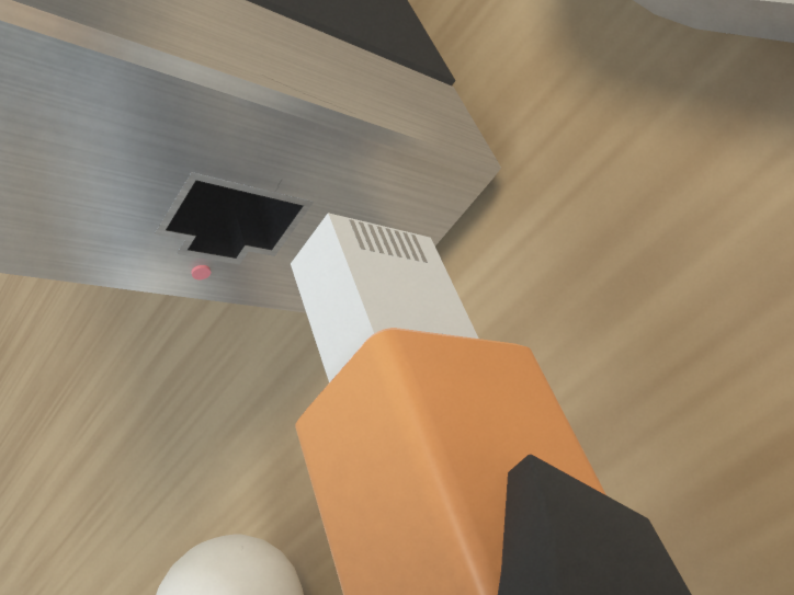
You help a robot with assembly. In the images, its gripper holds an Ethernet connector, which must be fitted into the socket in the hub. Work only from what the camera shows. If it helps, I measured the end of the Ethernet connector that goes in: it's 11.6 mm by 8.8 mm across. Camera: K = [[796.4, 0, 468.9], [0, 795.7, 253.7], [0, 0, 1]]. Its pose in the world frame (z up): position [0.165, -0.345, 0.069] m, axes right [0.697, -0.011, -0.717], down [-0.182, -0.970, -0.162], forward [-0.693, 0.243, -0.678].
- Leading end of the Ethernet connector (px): (362, 248)
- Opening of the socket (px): (236, 217)
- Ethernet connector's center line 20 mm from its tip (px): (437, 435)
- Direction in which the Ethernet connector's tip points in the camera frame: [-0.37, -0.73, 0.57]
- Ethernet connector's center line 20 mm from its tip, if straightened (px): (438, 435)
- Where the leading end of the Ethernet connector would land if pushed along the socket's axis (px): (321, 150)

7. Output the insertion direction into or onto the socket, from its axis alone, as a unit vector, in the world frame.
[-0.52, 0.85, 0.00]

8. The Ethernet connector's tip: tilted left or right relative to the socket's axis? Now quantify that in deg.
0°

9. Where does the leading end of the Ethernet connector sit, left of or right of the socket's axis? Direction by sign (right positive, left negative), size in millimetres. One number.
+10.4

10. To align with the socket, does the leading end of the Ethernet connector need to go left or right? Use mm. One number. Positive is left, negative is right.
+10.4

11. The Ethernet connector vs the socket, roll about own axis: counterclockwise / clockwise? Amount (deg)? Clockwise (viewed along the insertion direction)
0°

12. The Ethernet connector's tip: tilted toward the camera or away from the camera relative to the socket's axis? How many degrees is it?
0°

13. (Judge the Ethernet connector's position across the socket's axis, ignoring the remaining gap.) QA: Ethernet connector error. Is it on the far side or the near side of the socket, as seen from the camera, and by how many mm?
Near side, 5.6 mm

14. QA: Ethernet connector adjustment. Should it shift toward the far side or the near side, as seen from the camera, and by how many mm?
Far side, 5.6 mm
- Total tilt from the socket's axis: 0°
